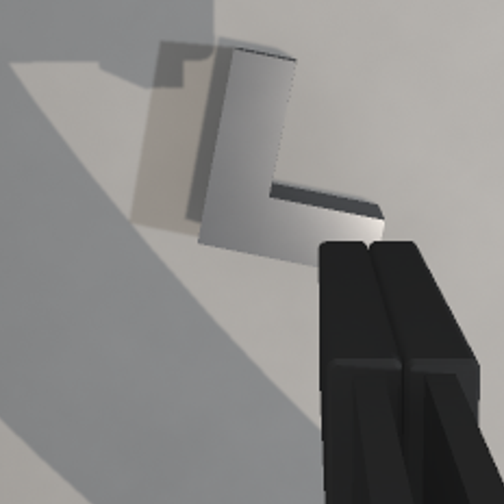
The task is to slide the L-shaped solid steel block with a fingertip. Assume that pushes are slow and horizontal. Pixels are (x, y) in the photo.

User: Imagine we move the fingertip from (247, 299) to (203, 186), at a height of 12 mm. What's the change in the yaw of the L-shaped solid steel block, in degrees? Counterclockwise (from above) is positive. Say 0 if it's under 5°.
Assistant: -31
